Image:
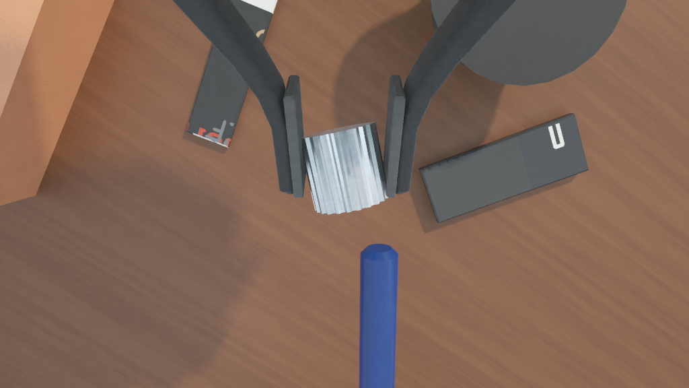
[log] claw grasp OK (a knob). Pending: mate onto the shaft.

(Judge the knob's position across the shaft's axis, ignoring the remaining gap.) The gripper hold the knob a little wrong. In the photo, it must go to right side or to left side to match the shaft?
Right side
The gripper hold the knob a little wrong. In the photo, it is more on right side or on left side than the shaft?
Left side
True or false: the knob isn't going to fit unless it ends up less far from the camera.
True
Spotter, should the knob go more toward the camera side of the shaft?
Yes
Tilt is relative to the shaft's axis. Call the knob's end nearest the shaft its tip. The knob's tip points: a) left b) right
b
